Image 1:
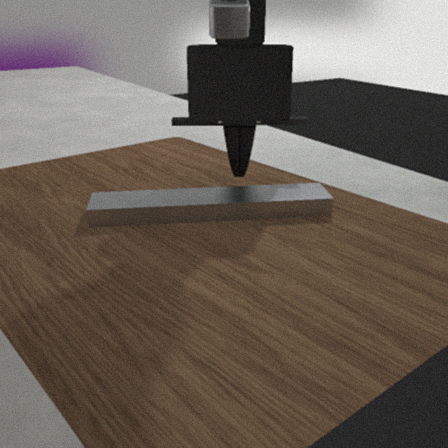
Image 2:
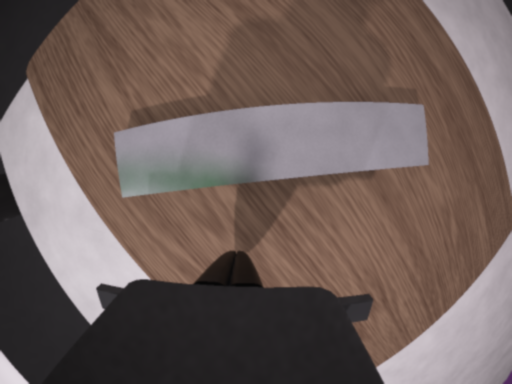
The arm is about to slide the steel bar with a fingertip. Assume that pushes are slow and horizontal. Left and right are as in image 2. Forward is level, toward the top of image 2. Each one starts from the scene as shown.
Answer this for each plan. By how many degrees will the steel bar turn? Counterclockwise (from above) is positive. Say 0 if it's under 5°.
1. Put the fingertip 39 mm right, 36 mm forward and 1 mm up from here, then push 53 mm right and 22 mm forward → 0
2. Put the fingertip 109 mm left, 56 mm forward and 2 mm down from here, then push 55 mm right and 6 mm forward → 0
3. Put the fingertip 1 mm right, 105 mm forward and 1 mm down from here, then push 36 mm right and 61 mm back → 17
